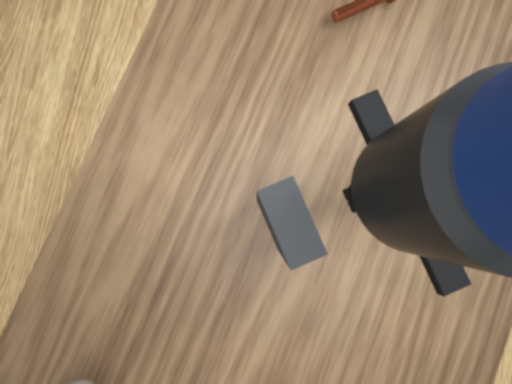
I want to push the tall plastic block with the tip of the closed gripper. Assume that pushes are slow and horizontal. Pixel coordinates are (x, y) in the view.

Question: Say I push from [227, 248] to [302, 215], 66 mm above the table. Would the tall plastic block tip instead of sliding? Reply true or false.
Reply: true
